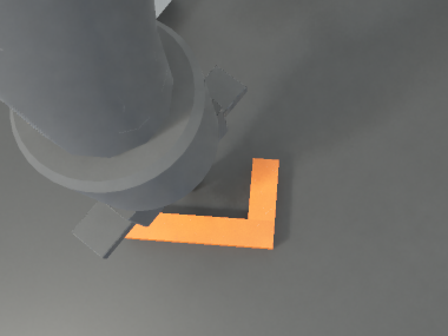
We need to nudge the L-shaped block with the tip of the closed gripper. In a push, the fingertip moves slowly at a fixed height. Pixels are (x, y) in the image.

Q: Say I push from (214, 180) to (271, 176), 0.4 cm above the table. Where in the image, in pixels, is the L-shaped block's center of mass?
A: (219, 218)

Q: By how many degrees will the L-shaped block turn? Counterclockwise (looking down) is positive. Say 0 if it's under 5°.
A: -17
